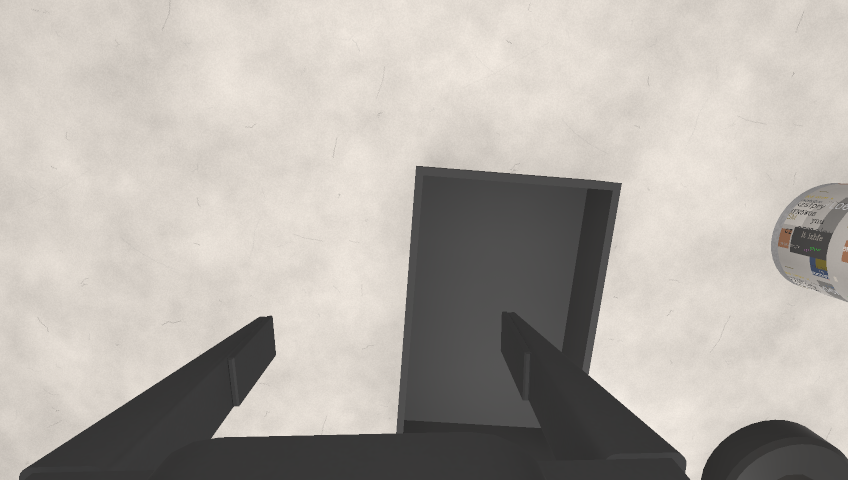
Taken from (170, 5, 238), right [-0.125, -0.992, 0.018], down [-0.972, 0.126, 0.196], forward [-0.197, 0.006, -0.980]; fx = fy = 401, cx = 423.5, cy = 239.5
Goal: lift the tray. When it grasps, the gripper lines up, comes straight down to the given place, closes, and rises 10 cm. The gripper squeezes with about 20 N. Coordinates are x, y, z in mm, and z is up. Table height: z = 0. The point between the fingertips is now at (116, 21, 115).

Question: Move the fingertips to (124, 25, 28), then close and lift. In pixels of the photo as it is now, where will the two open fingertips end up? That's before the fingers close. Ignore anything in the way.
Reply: (320, 253) and (458, 251)

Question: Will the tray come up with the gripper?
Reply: Yes.

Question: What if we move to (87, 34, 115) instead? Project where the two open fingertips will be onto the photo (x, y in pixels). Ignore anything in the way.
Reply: (255, 418) and (471, 414)

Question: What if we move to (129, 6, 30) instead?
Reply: (354, 241) and (495, 239)

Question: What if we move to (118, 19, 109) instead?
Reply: (286, 322) and (504, 318)

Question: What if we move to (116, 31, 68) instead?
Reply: (290, 292) and (457, 289)

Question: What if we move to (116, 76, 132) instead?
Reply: (64, 384) and (325, 379)

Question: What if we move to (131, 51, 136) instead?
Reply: (124, 332) and (403, 327)

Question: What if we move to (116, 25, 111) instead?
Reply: (268, 331) and (488, 327)

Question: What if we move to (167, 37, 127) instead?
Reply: (163, 188) and (436, 185)
